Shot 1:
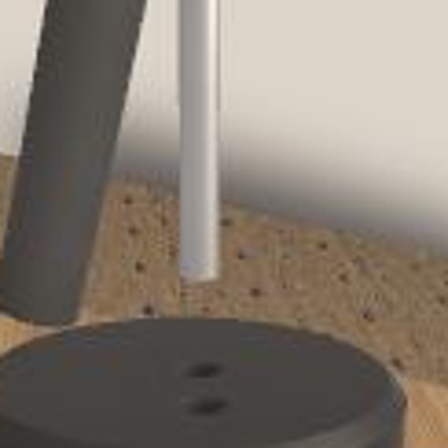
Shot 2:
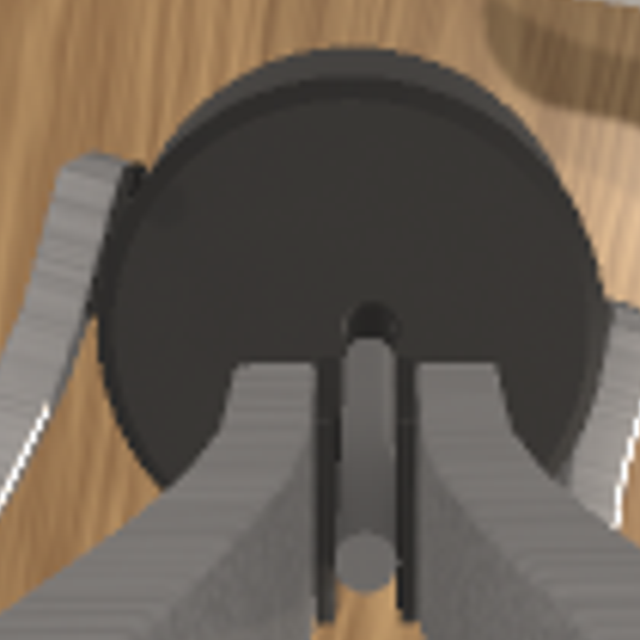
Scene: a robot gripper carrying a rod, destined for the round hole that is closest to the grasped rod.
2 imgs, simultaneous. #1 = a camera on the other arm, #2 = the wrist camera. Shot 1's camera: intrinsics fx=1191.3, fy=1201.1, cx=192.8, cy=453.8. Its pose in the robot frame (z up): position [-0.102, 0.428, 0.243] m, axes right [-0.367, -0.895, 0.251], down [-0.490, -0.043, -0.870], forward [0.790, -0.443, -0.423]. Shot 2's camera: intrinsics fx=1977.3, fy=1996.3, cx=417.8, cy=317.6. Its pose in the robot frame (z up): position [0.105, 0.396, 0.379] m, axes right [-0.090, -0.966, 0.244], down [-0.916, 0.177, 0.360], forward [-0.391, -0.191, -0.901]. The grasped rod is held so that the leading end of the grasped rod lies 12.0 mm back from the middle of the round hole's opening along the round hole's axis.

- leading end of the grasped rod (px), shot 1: (198, 275)
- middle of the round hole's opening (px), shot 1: (199, 369)
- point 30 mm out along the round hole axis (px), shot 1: (200, 123)
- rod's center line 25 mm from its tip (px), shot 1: (199, 60)
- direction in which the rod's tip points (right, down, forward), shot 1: [0.00, 0.92, 0.38]
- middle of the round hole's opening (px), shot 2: (370, 328)
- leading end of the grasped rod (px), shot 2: (368, 359)
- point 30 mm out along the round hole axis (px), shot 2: (370, 412)
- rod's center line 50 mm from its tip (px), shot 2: (366, 537)
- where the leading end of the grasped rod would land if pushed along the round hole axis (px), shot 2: (369, 329)
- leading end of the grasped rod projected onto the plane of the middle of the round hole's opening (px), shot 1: (198, 369)
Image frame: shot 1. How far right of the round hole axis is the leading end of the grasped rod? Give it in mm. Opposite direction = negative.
-0.1
